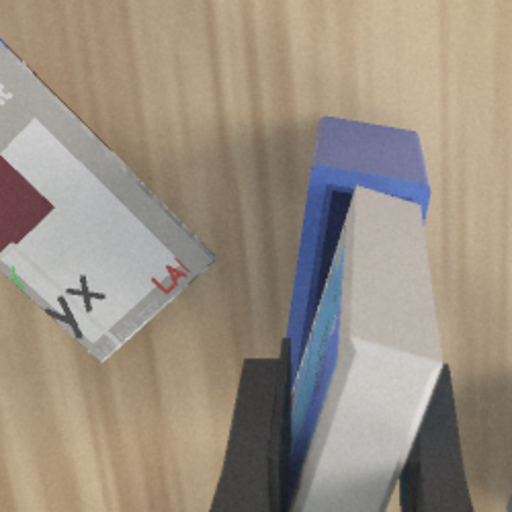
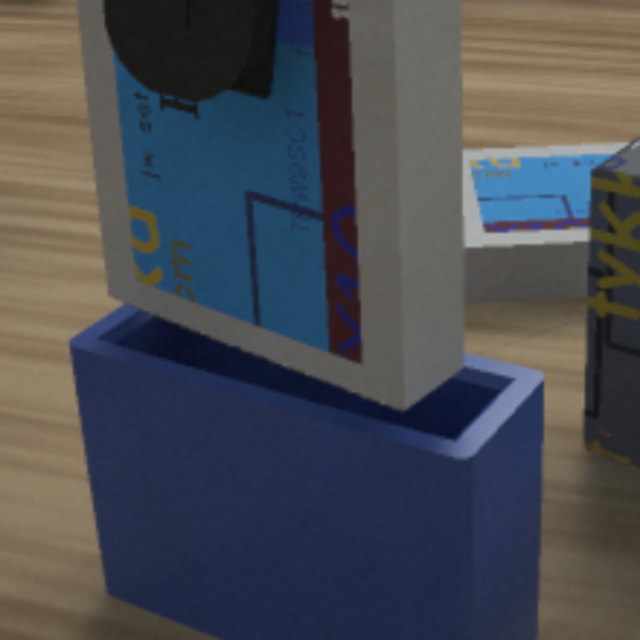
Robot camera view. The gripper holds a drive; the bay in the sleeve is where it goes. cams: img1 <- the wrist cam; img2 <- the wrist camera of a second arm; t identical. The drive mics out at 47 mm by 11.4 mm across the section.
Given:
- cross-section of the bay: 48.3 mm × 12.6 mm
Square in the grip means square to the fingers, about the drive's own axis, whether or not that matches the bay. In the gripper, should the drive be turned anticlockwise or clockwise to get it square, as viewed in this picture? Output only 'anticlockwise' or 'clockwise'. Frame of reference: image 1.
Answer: anticlockwise
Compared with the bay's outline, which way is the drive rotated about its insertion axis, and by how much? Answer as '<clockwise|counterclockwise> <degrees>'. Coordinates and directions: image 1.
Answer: clockwise 8
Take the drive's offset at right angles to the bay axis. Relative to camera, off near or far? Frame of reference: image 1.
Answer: Near
